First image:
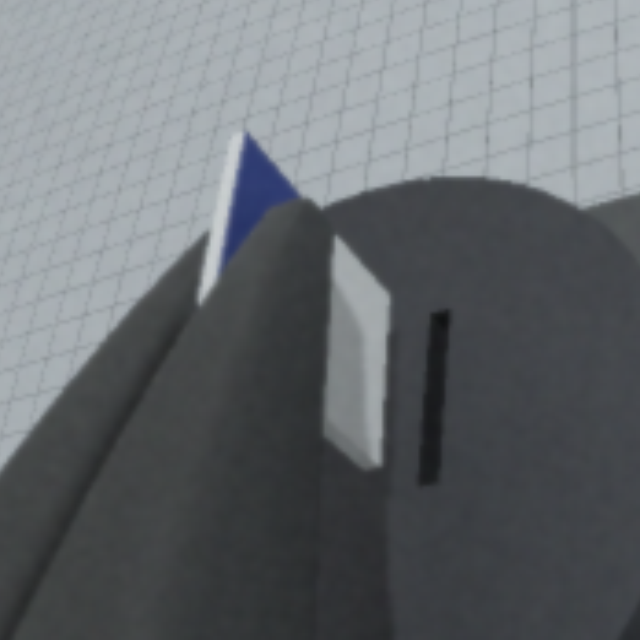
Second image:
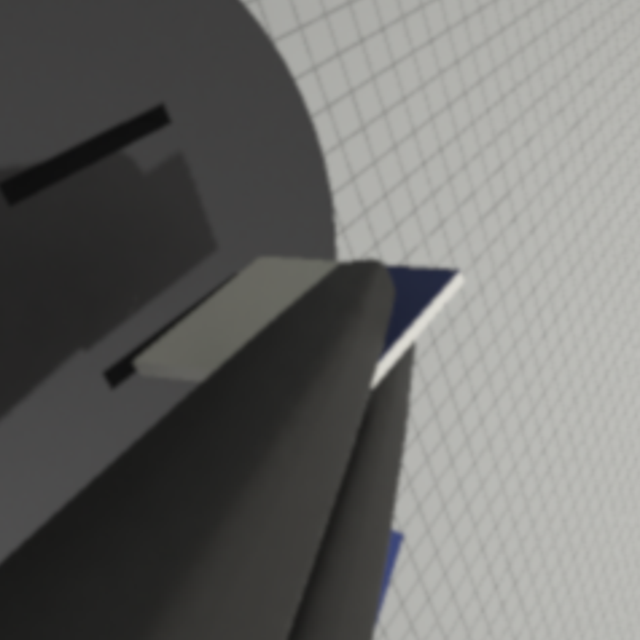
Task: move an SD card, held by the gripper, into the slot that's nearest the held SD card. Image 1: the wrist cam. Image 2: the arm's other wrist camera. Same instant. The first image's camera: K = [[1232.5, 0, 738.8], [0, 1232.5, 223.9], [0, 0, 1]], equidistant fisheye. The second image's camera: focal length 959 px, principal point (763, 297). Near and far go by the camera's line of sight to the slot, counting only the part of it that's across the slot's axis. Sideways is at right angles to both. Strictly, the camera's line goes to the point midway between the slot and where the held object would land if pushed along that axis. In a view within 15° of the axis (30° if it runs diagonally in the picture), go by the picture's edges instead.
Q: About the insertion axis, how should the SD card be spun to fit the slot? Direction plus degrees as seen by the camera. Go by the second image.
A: CW 3°
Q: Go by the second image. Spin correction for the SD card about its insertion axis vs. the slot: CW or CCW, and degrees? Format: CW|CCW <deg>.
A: CW 3
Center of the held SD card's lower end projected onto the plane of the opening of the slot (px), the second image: (161, 308)
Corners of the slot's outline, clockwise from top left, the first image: (430, 313), (450, 308), (439, 483), (417, 487)
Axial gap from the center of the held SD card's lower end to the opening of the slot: 6.8 mm
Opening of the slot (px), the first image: (434, 394)
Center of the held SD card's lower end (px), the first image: (377, 380)
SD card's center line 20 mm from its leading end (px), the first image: (284, 285)
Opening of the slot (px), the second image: (178, 327)
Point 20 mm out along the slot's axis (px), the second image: (303, 338)
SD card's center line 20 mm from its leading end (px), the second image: (333, 322)
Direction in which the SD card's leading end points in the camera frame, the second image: [-0.97, -0.06, 0.24]
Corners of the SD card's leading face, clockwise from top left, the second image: (131, 361), (259, 256), (264, 268), (139, 375)
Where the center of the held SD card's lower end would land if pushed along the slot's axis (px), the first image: (406, 408)
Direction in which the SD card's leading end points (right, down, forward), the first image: [0.29, 0.59, 0.75]
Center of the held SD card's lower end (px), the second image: (203, 311)
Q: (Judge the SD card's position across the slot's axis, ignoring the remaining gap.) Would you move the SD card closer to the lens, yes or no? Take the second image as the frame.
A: No
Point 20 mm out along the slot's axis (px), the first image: (348, 304)
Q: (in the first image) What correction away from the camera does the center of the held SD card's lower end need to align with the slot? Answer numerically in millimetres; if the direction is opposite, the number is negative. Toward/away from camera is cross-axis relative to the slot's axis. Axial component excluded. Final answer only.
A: -1.7
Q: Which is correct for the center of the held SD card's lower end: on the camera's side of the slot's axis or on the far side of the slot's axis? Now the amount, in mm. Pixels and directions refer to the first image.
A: 1.7 mm to the far side
